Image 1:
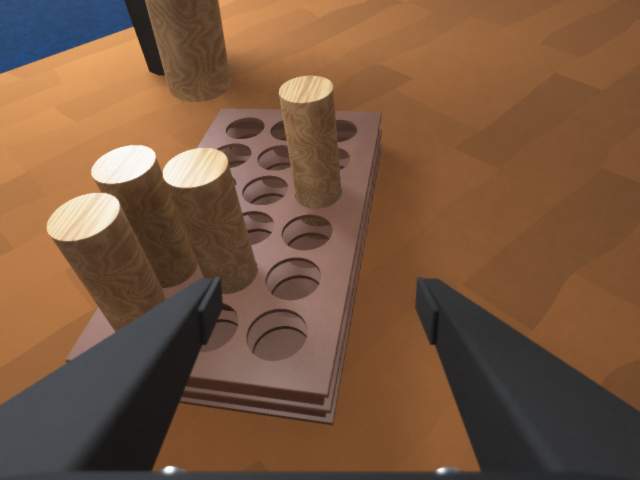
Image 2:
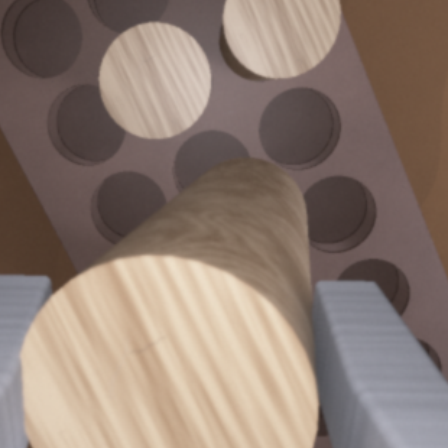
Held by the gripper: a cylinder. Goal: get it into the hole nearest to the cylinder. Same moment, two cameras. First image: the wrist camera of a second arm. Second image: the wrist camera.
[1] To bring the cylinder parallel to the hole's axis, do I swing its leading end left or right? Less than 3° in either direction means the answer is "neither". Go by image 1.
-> right
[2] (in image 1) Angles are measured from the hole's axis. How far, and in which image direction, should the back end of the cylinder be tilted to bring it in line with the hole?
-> 4° to the left
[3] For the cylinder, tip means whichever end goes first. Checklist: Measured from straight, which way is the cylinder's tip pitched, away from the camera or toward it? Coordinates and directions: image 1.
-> The tip is pitched 7° away from the camera.
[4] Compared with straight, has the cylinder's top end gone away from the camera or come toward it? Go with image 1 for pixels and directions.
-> Toward
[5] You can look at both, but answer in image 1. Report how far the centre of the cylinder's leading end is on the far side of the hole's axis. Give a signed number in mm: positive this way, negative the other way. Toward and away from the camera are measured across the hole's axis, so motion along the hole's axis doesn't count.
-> 6
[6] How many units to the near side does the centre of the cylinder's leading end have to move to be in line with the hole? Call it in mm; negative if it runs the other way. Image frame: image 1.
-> 6
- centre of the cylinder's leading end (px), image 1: (200, 83)
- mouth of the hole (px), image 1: (249, 227)
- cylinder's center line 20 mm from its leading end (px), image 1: (191, 41)
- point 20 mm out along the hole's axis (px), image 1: (242, 201)
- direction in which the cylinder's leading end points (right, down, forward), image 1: [-0.01, 0.64, 0.77]
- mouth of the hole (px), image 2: (212, 170)
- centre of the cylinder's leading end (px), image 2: (245, 218)
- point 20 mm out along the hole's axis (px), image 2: (212, 178)
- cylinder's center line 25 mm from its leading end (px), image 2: (234, 241)
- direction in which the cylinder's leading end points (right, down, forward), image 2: [0.19, -0.24, 0.95]
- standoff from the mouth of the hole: 86 mm
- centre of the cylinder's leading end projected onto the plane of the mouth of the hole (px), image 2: (233, 170)
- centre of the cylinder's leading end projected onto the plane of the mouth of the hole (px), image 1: (239, 223)
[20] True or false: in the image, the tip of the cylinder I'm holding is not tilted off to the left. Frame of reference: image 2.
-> True
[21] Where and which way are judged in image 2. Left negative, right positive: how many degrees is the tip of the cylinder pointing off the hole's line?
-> 7°
